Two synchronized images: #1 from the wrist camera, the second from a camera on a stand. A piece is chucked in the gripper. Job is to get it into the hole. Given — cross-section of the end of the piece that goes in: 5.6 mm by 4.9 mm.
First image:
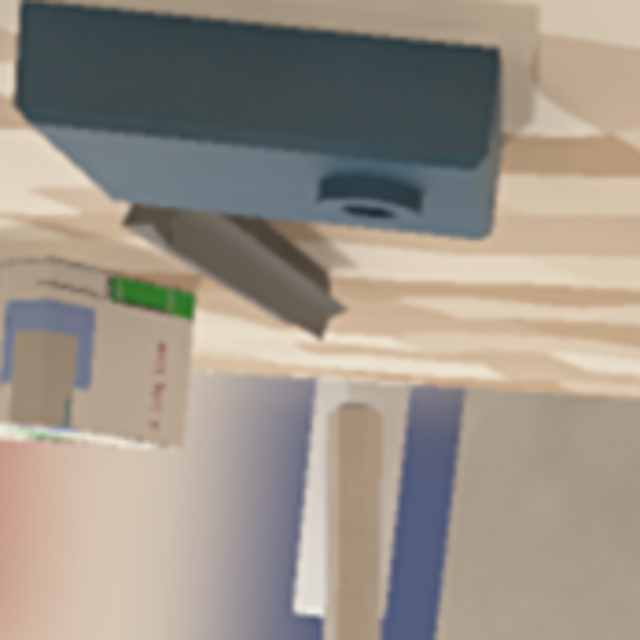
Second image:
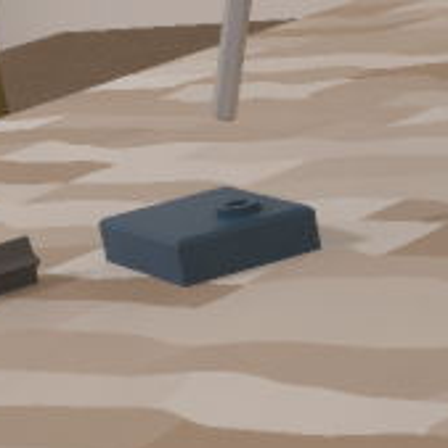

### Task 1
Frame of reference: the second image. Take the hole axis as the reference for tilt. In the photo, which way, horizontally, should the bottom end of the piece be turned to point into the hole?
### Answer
Right

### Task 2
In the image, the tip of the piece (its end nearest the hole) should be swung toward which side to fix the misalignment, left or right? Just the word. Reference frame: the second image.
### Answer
right

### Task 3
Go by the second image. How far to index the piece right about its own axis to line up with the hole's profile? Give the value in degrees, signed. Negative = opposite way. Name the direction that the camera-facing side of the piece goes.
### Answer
2
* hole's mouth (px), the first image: (368, 212)
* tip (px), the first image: (354, 411)
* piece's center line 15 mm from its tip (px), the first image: (353, 555)
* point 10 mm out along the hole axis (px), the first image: (357, 316)
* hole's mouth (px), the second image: (237, 203)
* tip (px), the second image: (223, 118)
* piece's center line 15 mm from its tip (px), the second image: (232, 50)
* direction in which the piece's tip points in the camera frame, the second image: [-0.17, 0.92, 0.35]
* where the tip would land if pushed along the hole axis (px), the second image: (239, 203)
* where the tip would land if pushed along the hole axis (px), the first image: (375, 212)
